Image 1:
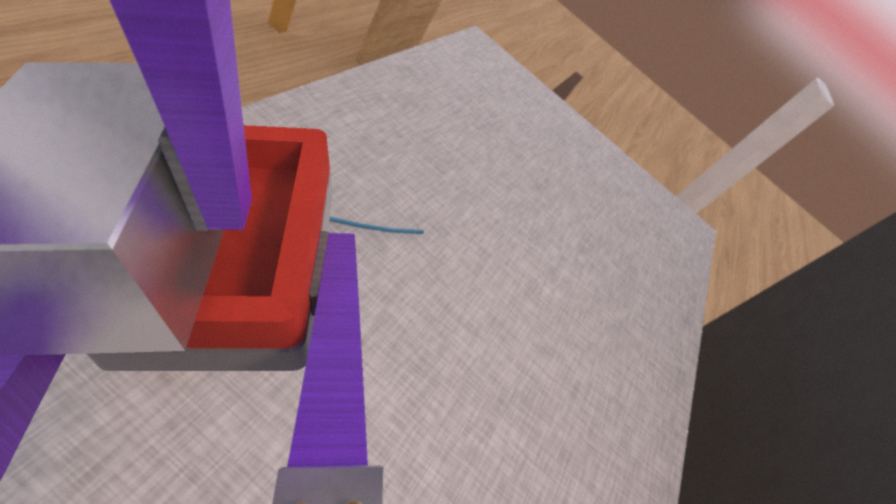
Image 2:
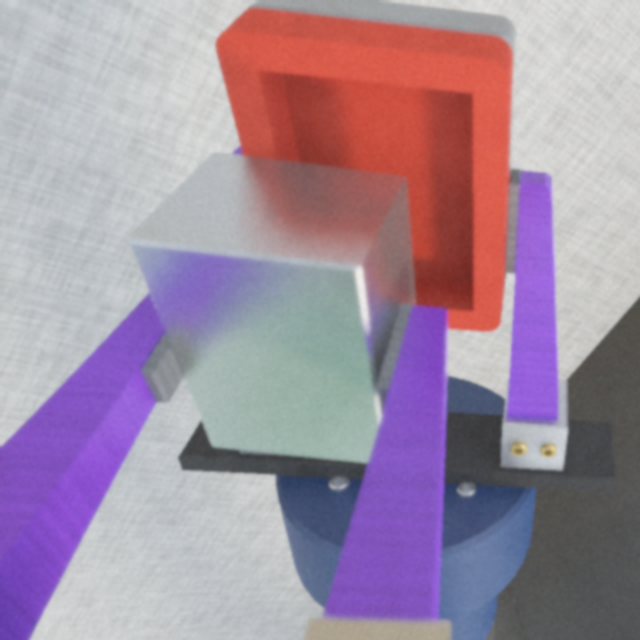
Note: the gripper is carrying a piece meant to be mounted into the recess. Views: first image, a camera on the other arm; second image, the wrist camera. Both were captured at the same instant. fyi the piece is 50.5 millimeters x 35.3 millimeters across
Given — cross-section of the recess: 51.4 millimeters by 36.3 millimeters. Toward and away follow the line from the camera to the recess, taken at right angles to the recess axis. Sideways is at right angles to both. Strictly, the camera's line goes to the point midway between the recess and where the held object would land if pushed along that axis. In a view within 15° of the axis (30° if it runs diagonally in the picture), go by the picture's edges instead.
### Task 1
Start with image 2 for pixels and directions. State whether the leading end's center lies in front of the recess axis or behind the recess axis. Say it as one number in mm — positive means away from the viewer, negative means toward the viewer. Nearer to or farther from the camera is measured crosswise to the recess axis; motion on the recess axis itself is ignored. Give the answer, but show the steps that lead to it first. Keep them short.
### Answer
Image 2: leading end at (330, 271), recess at (381, 208)
Image 1: leading end at (135, 250), recess at (211, 206)
Let g be the gap along the axis, d the offset away from image 2's camera, and s the offset to the right in image 2
s ≈ -4.4 mm
In image 2 it looks 16.2 mm out along the axis: 0.59 g + 0.81 d + 0.02 s = 16.2
In image 1 it looks -4.7 mm out along the axis: 0.73 g - 0.44 d - 0.52 s = -4.7
Solving: g = 1.8 mm, d = 18.8 mm
=> 18.8

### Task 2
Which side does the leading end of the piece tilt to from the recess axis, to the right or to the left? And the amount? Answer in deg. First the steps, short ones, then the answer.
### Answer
Leading end at (330, 271)
20 mm back along its center line: (295, 334)
If it were straight, that would be at (303, 336)
The difference has a component of 7.9 px to the left
At about 5.73 px/mm, that's 7.9 / 5.73 = 1.4 mm
Its rear end leans asin(1.4 / 20) = 4° that way, so its leading end points to the right
=> Right, 4°

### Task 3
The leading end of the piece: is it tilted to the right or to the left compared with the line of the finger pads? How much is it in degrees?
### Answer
Right, 4°
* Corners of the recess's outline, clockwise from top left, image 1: (164, 135), (303, 142), (270, 296), (87, 293)
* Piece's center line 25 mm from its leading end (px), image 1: (74, 158)
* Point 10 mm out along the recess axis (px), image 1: (199, 175)
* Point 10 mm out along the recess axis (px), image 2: (370, 237)
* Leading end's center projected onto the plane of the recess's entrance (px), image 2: (333, 265)
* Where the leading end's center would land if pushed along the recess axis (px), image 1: (138, 256)

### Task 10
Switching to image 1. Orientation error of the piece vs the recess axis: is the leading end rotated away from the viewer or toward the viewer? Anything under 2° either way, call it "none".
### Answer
Toward

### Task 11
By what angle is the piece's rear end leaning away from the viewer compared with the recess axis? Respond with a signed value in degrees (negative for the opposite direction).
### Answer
3
